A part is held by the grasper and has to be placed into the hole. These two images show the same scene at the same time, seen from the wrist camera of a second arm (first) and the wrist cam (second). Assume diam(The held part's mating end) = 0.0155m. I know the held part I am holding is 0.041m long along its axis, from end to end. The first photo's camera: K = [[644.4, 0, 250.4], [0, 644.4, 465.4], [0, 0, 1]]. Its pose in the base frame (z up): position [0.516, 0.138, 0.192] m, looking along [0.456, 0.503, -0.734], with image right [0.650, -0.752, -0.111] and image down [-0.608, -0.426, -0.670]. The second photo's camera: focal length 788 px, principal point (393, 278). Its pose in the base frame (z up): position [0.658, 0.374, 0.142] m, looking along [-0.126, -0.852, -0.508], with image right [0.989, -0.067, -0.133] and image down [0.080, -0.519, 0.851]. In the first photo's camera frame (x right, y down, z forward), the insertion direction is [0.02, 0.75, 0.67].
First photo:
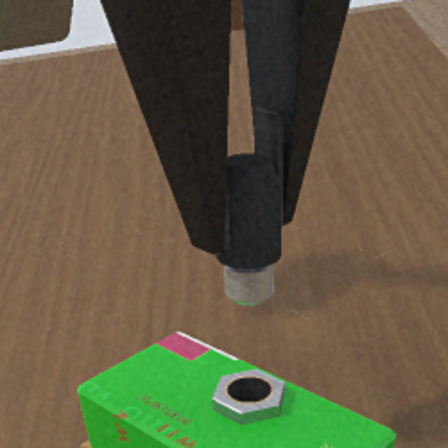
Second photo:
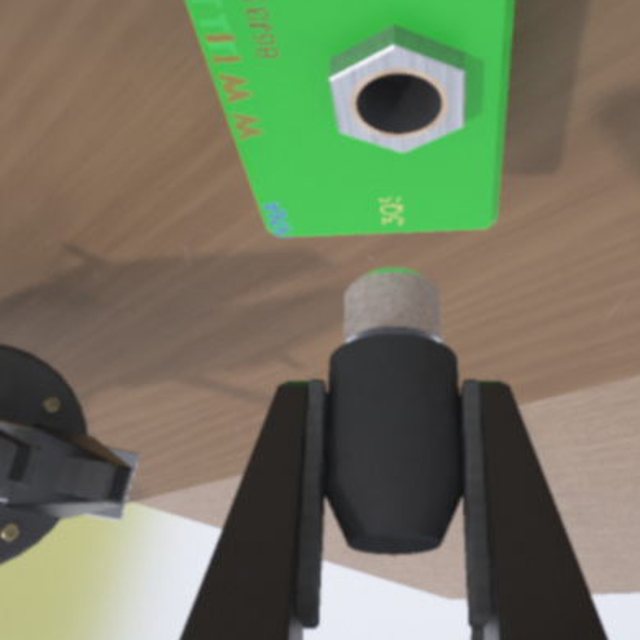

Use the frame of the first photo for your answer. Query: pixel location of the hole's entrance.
(249, 389)
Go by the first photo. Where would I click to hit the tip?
(249, 297)
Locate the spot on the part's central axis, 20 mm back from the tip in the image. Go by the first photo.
(248, 235)
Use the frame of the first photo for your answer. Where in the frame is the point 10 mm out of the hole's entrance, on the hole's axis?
(248, 365)
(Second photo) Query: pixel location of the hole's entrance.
(398, 104)
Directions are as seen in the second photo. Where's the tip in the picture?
(392, 284)
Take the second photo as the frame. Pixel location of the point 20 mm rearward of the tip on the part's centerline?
(393, 399)
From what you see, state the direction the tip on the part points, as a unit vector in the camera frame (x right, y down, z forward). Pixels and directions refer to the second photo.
[-0.01, -0.85, 0.52]
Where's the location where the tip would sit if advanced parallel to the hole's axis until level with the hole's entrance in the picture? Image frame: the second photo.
(392, 114)
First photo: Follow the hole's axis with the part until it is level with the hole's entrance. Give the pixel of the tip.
(251, 393)
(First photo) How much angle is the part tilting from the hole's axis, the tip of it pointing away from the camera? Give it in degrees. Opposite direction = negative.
0
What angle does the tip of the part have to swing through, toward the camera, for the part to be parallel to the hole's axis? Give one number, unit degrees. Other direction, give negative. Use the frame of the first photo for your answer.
0
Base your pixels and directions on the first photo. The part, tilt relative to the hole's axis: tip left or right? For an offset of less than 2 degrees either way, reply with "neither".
neither
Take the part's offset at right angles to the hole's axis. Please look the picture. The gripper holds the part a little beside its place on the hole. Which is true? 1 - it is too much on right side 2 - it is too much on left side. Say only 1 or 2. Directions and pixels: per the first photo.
1
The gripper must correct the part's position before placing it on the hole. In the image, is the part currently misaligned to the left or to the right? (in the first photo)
To the right
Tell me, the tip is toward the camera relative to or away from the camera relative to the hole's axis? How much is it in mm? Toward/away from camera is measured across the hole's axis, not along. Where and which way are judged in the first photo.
2.7 mm toward
